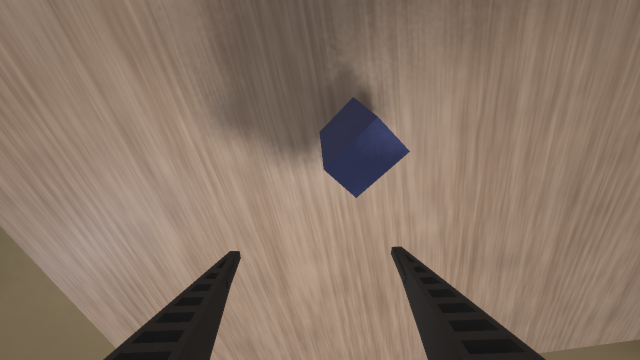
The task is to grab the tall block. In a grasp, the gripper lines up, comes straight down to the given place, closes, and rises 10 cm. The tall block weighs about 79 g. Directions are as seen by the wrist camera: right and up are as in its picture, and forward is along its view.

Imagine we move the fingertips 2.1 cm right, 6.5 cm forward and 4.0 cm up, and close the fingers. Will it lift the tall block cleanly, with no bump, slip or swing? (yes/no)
no

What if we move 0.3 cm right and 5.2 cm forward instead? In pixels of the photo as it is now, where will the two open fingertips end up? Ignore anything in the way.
[270, 230] and [373, 228]

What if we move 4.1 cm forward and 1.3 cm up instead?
[261, 213] and [372, 210]

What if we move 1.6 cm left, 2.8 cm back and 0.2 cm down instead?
[167, 284] and [368, 278]

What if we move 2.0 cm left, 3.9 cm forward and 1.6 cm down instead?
[229, 261] and [341, 258]

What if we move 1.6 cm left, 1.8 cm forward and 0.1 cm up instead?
[221, 242] and [351, 238]

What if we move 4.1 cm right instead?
[329, 254] and [478, 250]

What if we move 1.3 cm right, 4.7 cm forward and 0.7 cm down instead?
[284, 242] and [389, 239]

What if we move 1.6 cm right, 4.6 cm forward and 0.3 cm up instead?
[288, 228] and [395, 225]
